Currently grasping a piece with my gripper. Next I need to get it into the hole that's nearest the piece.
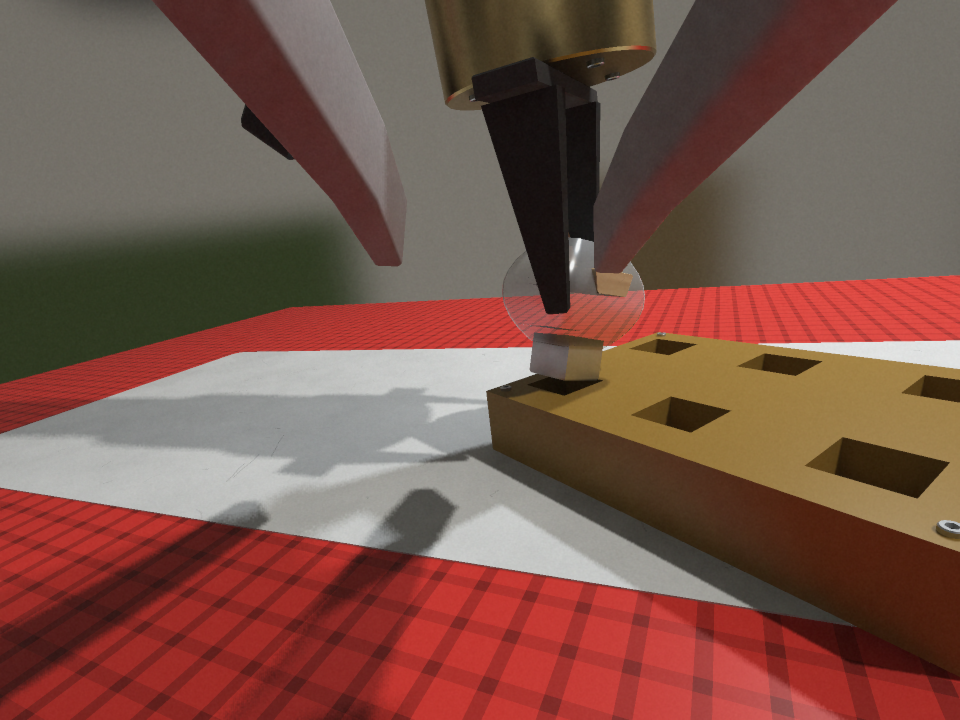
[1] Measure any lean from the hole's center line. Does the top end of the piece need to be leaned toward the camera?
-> Yes
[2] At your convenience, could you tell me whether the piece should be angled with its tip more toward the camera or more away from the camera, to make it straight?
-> Away
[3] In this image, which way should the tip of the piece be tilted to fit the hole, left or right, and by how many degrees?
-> Right, 11 degrees
